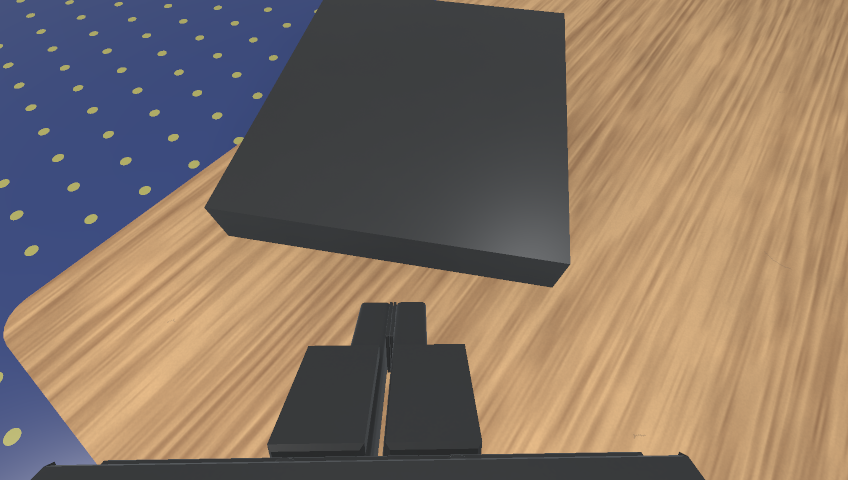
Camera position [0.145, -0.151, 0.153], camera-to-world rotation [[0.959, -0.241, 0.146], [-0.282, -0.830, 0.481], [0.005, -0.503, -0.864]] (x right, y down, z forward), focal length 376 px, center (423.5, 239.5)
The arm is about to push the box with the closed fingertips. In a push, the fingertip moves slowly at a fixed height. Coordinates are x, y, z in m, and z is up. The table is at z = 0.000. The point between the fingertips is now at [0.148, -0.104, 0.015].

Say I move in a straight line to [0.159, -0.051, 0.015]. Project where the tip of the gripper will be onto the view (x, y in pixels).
[389, 203]

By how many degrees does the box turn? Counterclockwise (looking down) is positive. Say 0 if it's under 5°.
0
